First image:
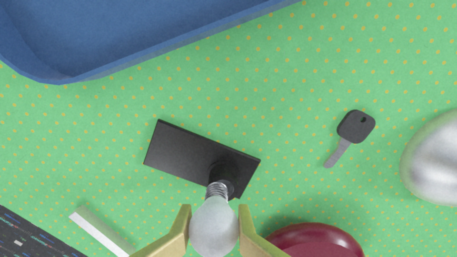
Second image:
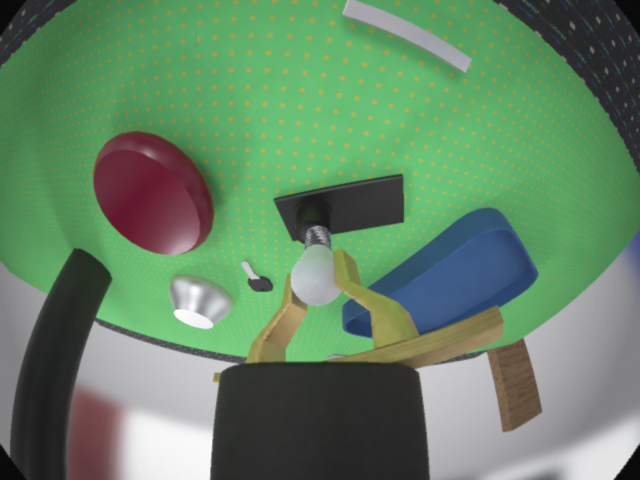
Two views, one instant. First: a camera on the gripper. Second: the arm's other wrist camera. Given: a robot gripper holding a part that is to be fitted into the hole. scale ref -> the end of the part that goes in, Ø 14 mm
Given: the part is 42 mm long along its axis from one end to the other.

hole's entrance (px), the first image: (222, 189)
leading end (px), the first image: (216, 190)
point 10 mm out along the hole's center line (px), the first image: (222, 199)
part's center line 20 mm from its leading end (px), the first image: (215, 213)
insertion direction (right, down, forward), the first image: [0.00, -0.33, 0.94]
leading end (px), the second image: (318, 234)
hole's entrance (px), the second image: (312, 233)
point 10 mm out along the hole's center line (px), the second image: (311, 247)
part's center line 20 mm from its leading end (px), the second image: (317, 263)
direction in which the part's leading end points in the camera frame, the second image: [0.01, -0.72, 0.69]
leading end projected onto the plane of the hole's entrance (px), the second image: (318, 231)
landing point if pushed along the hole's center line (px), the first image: (217, 188)

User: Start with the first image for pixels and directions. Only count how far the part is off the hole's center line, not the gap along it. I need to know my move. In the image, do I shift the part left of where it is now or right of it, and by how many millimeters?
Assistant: Right of it, 3.7 mm

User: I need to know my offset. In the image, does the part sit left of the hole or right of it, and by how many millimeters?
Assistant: Left of it, 3.7 mm
